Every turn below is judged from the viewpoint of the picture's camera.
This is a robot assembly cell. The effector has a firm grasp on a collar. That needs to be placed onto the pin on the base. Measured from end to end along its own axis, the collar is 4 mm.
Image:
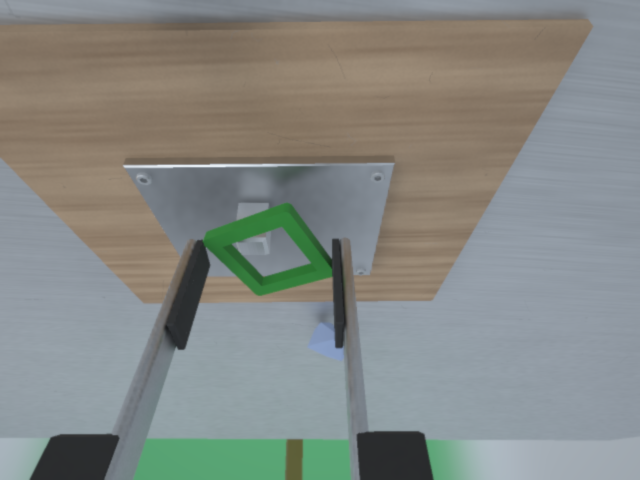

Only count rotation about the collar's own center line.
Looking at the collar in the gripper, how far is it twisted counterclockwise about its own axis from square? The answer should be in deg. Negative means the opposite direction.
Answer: 27

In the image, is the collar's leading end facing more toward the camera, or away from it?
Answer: away
